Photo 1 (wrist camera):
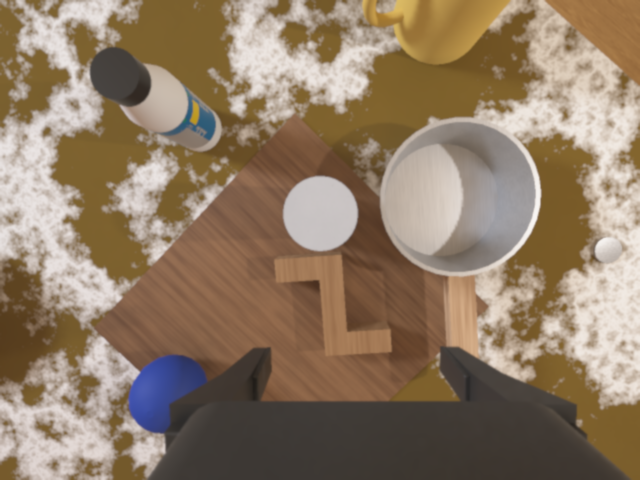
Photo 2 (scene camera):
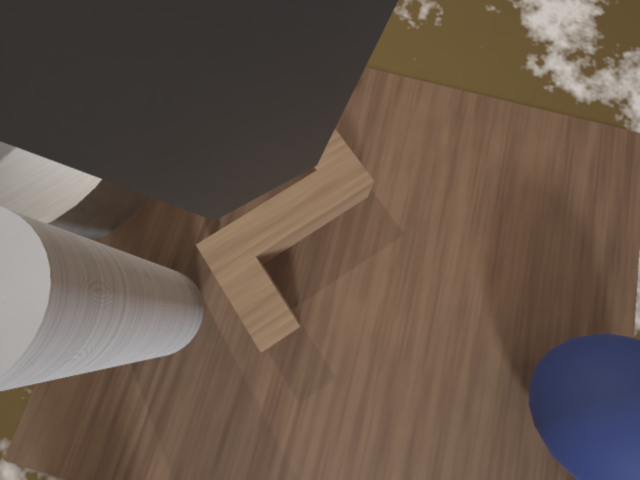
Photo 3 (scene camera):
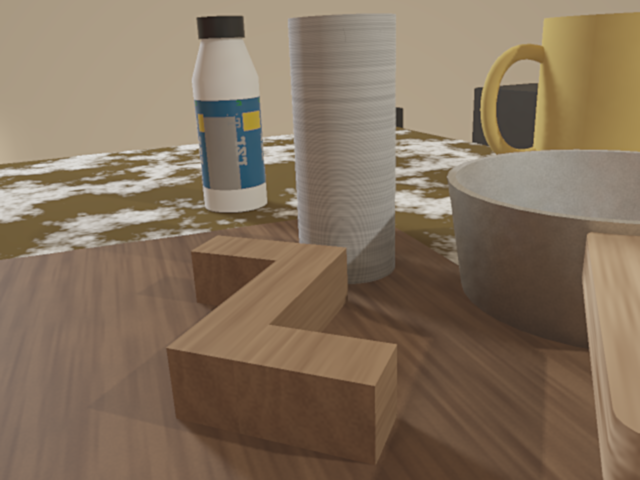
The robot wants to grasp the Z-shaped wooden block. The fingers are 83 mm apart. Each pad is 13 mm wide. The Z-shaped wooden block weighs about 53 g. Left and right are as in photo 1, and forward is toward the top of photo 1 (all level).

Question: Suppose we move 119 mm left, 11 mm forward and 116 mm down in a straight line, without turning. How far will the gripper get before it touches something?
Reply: All the way
